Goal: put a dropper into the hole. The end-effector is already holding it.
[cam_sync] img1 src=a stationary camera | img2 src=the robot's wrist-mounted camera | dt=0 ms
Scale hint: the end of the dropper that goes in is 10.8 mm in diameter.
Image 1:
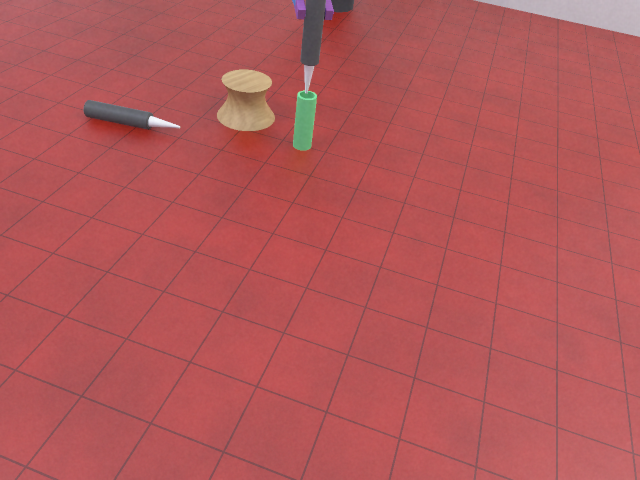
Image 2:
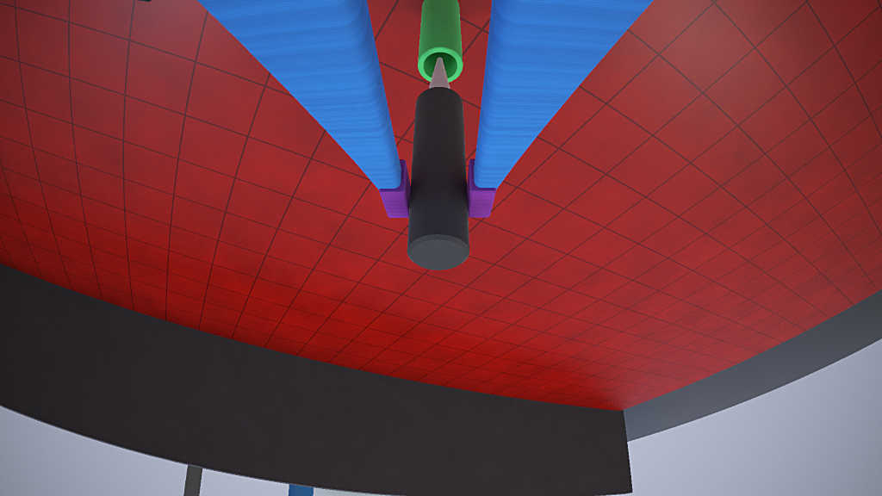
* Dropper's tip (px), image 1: (306, 93)
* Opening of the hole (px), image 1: (307, 95)
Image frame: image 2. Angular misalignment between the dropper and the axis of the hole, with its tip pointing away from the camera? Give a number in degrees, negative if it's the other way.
0
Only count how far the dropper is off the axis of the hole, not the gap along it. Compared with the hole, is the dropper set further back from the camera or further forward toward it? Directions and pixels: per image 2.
Further forward
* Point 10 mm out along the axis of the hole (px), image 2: (440, 79)
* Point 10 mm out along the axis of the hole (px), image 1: (308, 85)
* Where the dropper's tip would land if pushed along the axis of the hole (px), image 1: (306, 93)
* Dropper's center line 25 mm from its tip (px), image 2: (439, 94)
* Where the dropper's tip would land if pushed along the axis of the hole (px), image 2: (439, 59)
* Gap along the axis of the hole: 0 mm
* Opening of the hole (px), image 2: (440, 66)
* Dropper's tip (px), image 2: (439, 59)
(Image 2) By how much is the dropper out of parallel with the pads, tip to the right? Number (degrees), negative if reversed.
0
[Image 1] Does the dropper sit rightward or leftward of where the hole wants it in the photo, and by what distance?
Leftward, 1 mm
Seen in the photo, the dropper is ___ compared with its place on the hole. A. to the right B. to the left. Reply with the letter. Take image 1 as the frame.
B
